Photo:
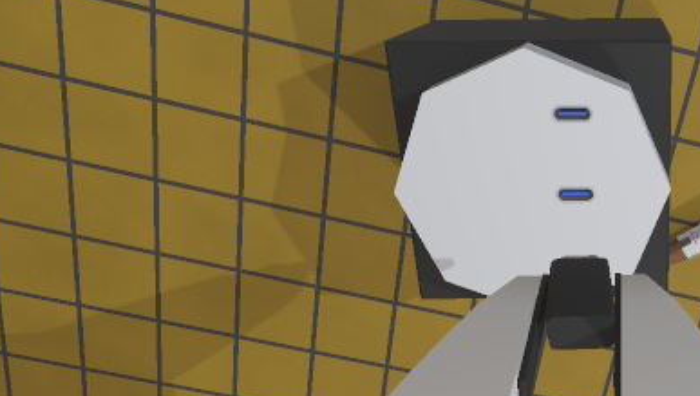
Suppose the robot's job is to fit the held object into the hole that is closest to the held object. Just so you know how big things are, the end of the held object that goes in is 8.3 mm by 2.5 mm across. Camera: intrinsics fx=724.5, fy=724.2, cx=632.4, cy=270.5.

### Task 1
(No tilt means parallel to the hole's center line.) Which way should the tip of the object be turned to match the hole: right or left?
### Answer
Right
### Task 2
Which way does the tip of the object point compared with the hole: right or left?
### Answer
Left
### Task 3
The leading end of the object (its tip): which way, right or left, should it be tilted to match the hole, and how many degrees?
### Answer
Right, 2°
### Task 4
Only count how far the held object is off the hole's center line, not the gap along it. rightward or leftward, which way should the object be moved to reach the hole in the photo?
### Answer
leftward
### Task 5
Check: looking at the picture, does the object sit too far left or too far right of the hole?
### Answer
Too far right
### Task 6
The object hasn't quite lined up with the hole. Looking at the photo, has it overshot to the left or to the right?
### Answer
It has overshot to the right.
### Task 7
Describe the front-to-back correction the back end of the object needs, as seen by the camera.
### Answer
Leaning away from the camera
